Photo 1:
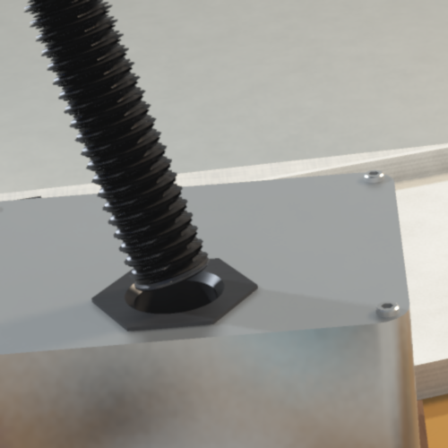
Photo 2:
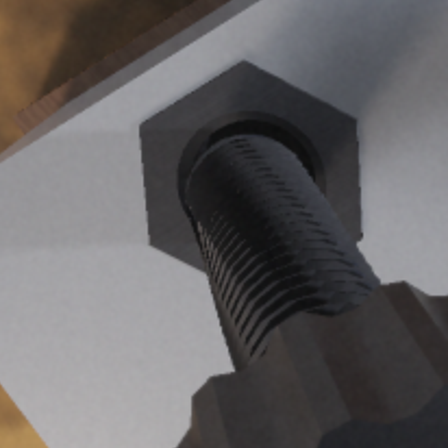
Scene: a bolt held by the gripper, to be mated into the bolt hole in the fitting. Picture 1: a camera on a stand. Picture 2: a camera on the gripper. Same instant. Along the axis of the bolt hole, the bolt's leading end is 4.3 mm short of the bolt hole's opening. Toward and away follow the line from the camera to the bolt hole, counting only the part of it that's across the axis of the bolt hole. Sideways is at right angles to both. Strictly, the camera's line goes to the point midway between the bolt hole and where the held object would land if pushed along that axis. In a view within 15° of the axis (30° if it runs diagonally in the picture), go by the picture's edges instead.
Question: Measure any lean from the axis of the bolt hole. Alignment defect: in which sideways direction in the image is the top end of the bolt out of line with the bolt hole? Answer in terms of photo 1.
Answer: Left

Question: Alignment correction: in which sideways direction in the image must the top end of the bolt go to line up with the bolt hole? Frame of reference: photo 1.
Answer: Right

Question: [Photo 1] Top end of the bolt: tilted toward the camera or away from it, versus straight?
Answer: Away

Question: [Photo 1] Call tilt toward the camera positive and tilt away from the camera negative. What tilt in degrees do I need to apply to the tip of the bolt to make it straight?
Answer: -11°
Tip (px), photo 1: (173, 276)
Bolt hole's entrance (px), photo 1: (174, 291)
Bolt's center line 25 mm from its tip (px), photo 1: (136, 181)
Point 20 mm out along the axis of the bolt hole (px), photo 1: (164, 216)
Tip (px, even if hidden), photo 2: (245, 190)
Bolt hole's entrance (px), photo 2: (251, 183)
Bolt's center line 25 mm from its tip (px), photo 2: (268, 239)
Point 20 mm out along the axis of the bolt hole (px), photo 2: (229, 222)
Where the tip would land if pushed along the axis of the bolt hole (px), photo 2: (250, 183)
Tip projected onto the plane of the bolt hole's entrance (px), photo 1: (175, 291)

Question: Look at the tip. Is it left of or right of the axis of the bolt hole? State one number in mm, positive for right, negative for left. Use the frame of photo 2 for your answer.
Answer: 0
